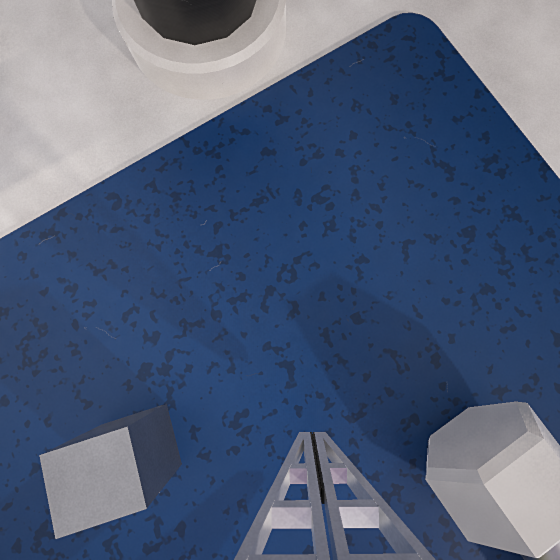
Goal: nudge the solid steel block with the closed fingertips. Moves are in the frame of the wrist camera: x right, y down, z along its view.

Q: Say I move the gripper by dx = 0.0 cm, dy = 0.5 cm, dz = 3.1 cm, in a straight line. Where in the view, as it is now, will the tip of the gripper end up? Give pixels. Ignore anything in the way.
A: (307, 418)

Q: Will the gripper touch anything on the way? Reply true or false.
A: true
